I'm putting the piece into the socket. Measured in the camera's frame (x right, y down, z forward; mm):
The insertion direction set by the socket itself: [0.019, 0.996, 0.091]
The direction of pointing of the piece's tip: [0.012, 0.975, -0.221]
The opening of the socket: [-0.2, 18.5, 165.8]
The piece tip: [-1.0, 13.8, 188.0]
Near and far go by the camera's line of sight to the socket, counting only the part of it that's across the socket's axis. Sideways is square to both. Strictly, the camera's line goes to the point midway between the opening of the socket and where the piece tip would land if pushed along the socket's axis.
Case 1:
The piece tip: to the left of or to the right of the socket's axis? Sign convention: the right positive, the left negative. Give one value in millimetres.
-1
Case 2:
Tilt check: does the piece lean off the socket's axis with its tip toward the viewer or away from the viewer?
toward
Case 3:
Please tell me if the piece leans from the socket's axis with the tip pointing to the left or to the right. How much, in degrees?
0 degrees
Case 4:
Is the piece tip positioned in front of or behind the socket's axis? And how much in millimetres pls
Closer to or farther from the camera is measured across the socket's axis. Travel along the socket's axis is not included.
behind, 22 mm
